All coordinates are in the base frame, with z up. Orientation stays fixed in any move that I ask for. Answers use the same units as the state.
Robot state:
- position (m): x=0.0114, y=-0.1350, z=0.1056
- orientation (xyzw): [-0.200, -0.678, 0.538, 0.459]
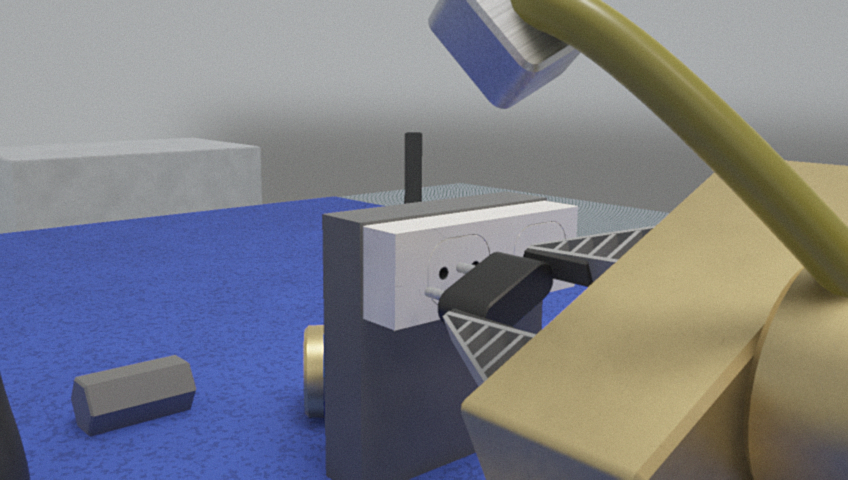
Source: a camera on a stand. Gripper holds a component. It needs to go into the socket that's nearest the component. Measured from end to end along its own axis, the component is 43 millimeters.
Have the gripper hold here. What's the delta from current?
x=0.0000, y=0.0000, z=0.0000
